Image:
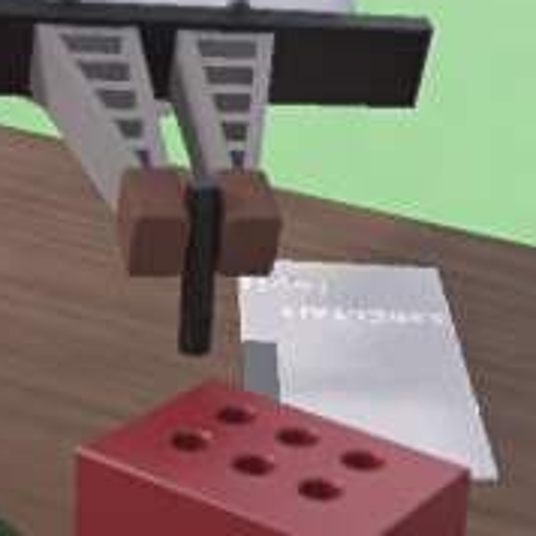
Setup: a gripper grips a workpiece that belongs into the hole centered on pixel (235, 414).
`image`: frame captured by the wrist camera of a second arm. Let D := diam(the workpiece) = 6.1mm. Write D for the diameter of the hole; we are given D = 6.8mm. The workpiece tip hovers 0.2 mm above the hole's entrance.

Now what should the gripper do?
Move the workpiece 7.6 mm right and 24.7 mm toward the camera. Then push it straight in.
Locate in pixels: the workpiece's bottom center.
(194, 350)
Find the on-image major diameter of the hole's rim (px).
41 px
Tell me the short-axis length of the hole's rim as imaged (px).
18 px
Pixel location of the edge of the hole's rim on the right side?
(256, 415)
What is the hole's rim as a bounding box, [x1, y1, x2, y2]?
[215, 405, 256, 423]
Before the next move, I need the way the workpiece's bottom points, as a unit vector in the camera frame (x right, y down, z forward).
[-0.07, 0.94, 0.33]
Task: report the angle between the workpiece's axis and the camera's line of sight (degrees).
66 degrees
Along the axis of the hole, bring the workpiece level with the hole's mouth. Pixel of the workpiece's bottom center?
(194, 351)
